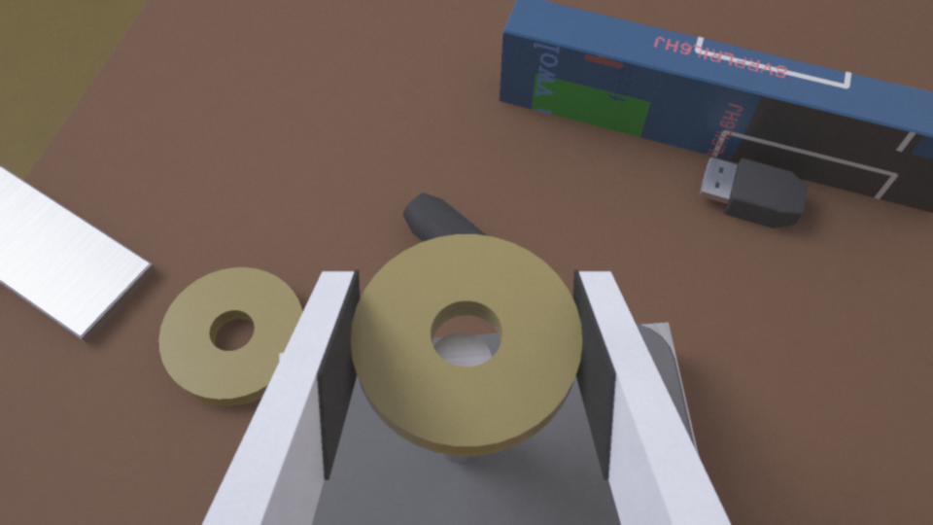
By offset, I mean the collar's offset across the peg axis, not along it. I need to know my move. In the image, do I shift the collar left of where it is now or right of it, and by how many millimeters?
Left of it, 1.2 mm

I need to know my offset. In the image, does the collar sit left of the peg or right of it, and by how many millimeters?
Right of it, 1.2 mm

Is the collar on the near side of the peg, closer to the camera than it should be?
No

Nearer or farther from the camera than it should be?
farther
